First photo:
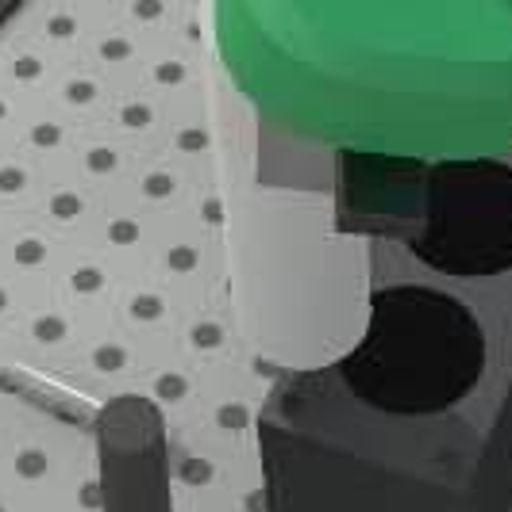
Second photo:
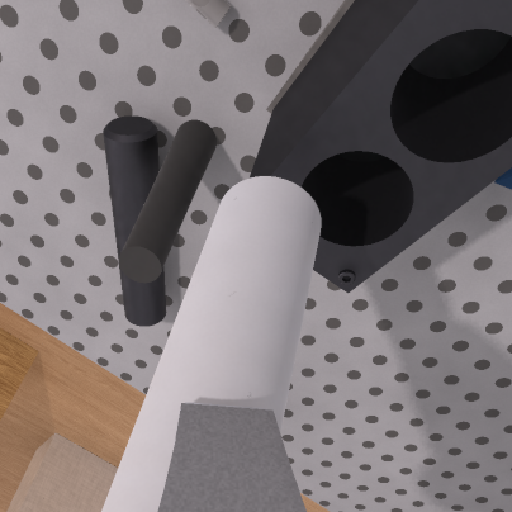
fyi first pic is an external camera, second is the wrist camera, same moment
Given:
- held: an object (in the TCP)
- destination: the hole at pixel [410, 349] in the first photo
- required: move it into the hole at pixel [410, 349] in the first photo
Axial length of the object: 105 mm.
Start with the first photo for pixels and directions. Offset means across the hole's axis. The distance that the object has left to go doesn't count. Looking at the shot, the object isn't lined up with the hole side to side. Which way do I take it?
Right
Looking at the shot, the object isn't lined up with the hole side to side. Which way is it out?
Left
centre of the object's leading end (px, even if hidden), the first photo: [302, 312]
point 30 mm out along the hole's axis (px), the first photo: [408, 277]
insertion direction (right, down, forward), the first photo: [0.09, 0.61, 0.79]
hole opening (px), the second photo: [354, 202]
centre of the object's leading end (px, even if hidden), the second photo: [269, 220]
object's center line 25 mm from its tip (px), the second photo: [251, 281]
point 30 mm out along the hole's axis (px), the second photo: [344, 271]
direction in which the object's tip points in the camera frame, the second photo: [0.26, -0.76, 0.59]
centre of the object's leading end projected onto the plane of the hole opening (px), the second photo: [279, 184]
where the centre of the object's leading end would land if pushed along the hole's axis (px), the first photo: [306, 352]
